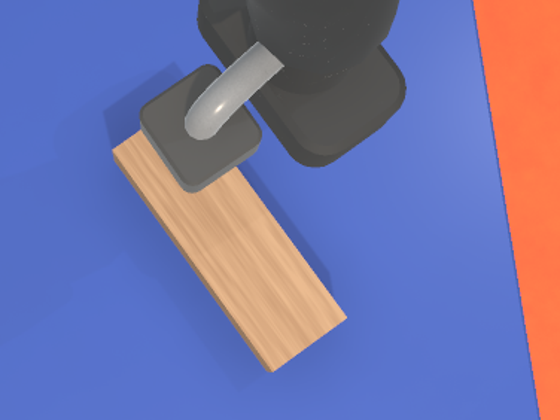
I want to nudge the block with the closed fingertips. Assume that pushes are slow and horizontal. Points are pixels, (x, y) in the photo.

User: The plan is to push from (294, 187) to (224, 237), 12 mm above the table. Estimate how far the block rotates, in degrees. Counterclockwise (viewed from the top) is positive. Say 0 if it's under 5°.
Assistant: 0
